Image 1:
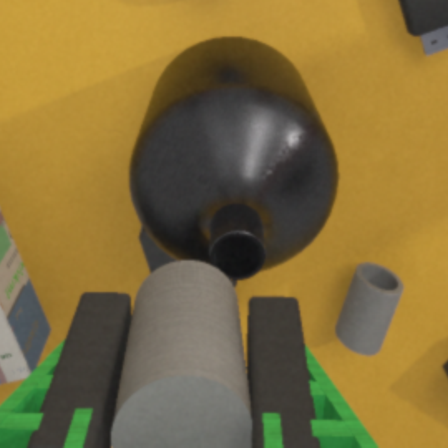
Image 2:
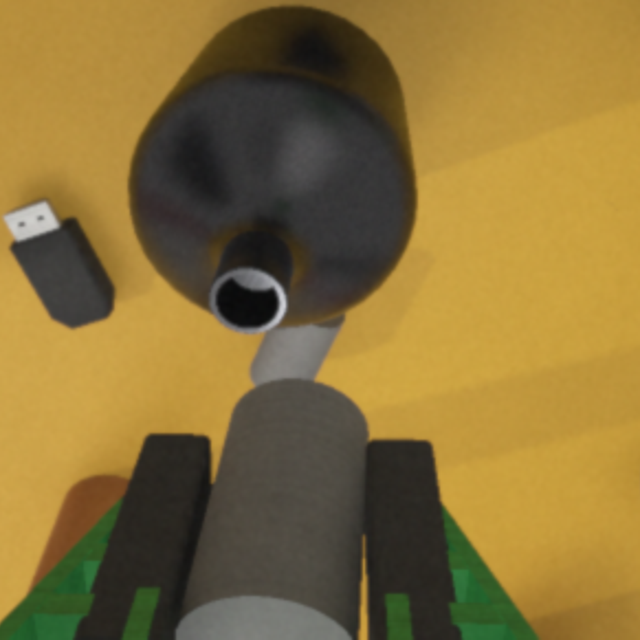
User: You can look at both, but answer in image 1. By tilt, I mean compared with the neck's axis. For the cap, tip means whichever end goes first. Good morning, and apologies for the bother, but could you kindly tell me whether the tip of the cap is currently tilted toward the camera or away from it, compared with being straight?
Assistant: Away
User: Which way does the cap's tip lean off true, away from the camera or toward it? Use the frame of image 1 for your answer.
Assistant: Away
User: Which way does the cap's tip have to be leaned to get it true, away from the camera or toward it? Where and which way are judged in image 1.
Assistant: Toward
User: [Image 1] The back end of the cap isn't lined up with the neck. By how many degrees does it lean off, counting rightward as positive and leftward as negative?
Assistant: +2°
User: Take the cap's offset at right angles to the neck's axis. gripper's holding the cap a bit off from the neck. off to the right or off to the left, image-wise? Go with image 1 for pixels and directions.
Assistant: to the left
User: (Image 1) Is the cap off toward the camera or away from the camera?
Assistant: toward the camera
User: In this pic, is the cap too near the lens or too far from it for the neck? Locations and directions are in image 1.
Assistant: Too near
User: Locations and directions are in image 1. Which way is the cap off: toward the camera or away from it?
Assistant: Toward the camera, 5 mm.
